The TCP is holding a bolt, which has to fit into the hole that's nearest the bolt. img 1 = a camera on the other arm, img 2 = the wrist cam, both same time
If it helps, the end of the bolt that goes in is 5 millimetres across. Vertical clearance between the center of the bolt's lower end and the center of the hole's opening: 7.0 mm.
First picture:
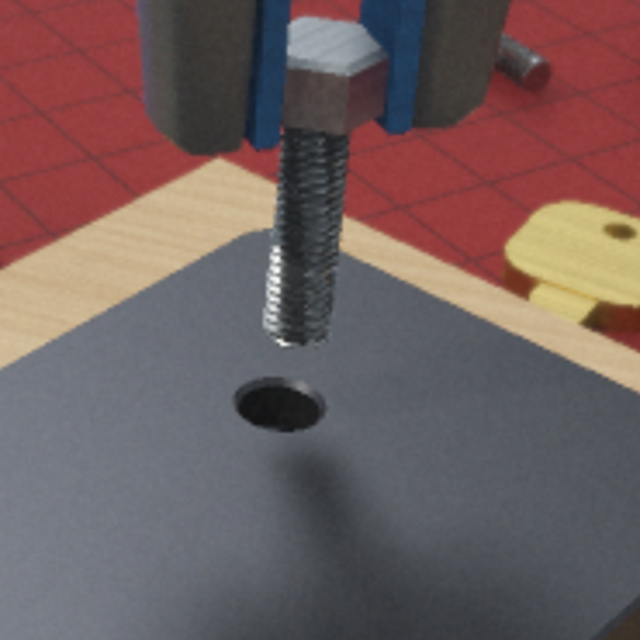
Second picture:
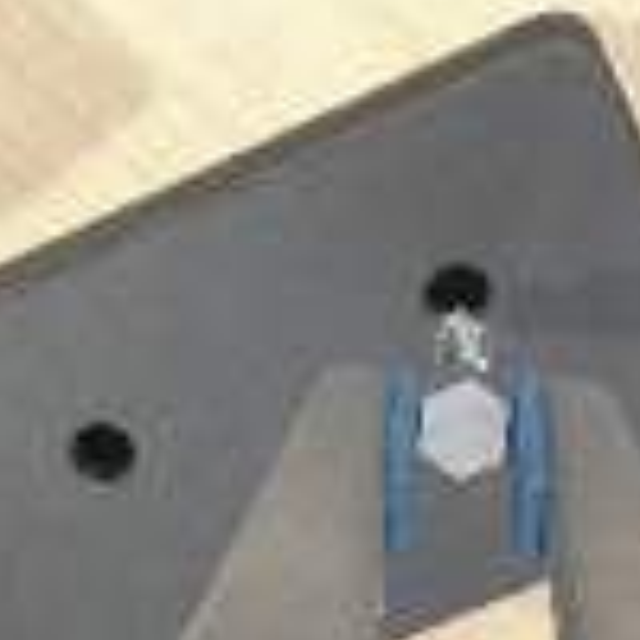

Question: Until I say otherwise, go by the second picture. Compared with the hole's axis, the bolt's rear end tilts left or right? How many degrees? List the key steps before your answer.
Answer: Leading end at (461, 335)
20 mm back along its center line: (463, 417)
If it were straight, that would be at (461, 417)
The difference has a component of 1.4 px right
At about 12.14 px/mm, that's 1.4 / 12.14 = 0.1 mm
Its rear end leans asin(0.1 / 20) = 0° that way
Final answer: 0 deg
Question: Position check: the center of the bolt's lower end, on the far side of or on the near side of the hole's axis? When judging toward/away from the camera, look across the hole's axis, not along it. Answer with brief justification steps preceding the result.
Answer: The second picture: leading end at (461, 335), hole at (458, 297)
The first picture: leading end at (297, 332), hole at (279, 404)
Let g be the gap along the axis, d the offset away from the second picture's camera, and s the offset to the right in the second picture
s ≈ 0.3 mm
In the second picture it looks 3.4 mm out along the axis: 0.32 g + 0.95 d = 3.4
In the first picture it looks 5.2 mm out along the axis: 0.82 g - 0.5 d + 0.28 s = 5.2
Solving: g = 7.0 mm, d = 1.2 mm
Final answer: Far side
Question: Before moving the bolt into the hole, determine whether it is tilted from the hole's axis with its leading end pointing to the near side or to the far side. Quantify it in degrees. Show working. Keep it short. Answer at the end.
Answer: Leading end at (461, 335)
20 mm back along its center line: (463, 417)
If it were straight, that would be at (461, 417)
The difference has a component of 0.2 px to the near side
At about 11.26 px/mm, that's 0.2 / 11.26 = 0.0 mm
Its rear end leans asin(0.0 / 20) = 0° that way
Final answer: 0 deg
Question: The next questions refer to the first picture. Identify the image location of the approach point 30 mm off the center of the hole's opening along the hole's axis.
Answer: (311, 41)
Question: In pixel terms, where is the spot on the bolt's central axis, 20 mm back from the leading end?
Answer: (320, 86)
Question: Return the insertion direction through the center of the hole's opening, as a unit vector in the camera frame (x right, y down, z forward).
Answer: [-0.03, 0.91, 0.41]
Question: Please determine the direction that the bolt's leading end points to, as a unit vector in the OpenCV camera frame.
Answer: [-0.04, 0.91, 0.41]
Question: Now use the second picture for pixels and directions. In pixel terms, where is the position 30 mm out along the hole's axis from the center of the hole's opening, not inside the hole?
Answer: (458, 417)
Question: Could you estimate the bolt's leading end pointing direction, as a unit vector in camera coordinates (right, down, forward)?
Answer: [0.03, -0.33, 0.94]
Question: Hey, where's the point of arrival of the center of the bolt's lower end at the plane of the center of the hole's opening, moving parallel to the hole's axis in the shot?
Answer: (461, 309)
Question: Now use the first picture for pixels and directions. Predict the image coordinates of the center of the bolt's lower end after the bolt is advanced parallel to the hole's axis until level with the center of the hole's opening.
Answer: (290, 412)
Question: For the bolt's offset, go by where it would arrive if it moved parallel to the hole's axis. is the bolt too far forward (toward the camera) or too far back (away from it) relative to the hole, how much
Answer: too far forward, 0.9 mm
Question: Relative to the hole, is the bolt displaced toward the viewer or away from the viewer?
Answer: Toward the viewer
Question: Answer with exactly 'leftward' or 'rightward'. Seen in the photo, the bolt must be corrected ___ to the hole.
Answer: leftward
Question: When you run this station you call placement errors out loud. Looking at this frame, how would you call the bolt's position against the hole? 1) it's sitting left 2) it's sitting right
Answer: 2
